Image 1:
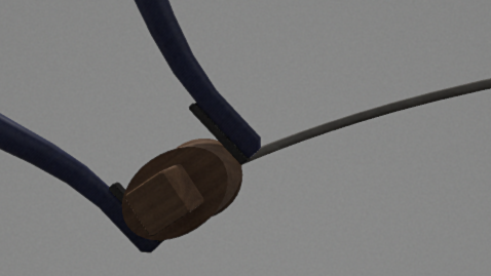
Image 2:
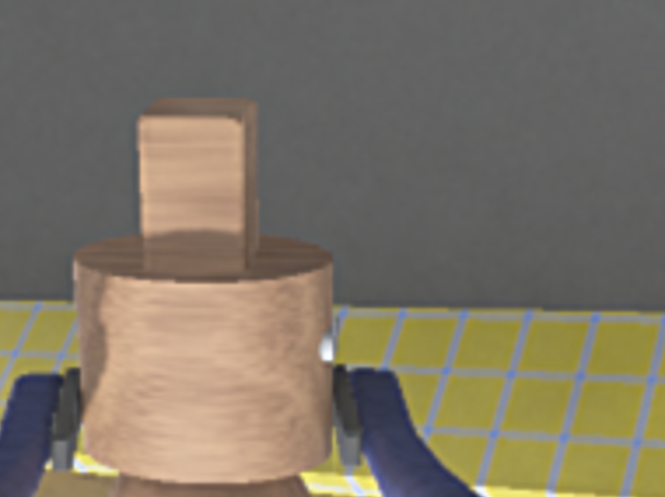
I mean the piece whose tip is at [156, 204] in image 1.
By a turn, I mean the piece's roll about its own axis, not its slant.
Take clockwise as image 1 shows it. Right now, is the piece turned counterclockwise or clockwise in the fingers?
Clockwise
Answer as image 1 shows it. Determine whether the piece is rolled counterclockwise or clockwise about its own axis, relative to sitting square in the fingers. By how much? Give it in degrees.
Clockwise, 10 deg
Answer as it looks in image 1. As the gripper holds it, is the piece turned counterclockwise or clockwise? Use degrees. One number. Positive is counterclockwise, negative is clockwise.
-10
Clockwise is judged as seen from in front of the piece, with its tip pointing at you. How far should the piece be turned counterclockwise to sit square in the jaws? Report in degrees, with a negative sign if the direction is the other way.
10
